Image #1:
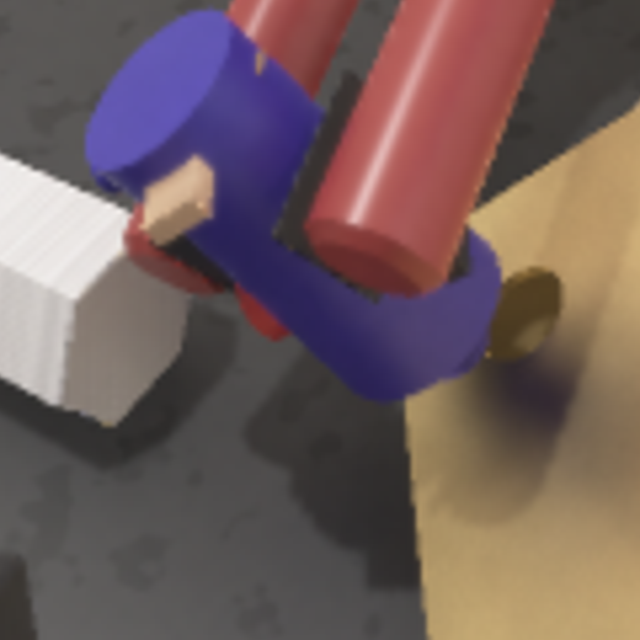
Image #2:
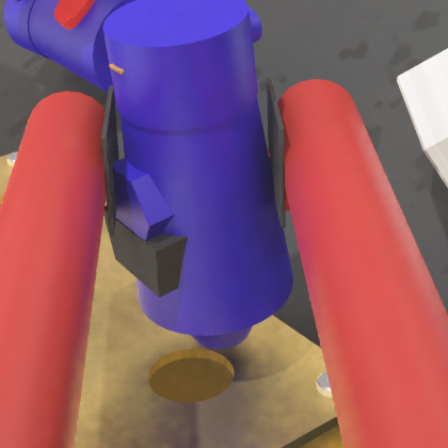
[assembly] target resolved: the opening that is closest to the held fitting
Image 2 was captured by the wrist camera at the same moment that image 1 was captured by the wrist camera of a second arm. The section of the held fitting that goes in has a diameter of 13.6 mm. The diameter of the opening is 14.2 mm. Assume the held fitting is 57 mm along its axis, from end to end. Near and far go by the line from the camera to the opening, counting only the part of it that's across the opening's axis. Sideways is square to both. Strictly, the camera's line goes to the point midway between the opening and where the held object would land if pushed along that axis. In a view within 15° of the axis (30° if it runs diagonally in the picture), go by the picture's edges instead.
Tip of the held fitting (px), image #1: (457, 348)
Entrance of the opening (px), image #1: (520, 313)
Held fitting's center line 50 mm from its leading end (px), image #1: (201, 127)
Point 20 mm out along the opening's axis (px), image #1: (422, 239)
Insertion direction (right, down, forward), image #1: [0.62, 0.38, 0.68]
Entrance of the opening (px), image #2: (190, 374)
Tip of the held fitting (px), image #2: (221, 330)
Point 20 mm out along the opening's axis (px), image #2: (182, 268)
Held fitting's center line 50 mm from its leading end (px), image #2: (182, 62)
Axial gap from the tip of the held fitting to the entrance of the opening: 3 mm
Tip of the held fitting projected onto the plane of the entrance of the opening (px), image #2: (222, 346)
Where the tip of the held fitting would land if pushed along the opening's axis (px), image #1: (472, 359)
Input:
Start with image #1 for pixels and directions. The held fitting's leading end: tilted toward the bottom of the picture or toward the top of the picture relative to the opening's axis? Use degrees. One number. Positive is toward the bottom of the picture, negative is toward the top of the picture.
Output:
5
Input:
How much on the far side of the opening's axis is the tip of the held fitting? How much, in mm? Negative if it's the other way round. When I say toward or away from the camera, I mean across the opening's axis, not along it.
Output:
2
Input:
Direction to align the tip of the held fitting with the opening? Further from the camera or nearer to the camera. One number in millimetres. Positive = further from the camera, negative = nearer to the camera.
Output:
-2
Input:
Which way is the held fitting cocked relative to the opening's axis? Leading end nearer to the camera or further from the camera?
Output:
Further
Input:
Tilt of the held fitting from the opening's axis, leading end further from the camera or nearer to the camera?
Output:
Further
